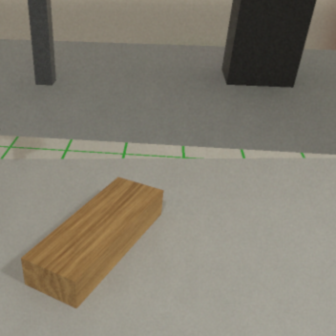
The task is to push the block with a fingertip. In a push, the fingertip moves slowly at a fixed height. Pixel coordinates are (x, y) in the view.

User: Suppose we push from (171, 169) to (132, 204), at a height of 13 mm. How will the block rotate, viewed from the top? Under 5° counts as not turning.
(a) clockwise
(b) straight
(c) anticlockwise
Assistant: b
